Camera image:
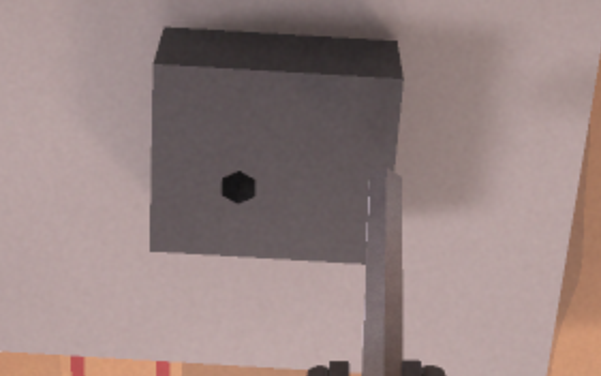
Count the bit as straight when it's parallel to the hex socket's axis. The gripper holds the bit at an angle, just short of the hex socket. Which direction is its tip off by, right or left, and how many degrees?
Right, 4 degrees

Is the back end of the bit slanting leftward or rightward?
It slants leftward.

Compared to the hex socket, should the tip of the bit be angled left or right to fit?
Left.

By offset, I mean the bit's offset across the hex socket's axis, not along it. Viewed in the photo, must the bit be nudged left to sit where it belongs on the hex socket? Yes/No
Yes

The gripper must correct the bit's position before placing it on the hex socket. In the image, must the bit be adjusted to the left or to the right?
To the left

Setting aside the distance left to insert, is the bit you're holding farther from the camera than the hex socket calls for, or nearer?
Nearer

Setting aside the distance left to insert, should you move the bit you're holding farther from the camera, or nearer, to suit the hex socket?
Farther

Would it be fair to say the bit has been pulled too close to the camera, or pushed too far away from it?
pulled
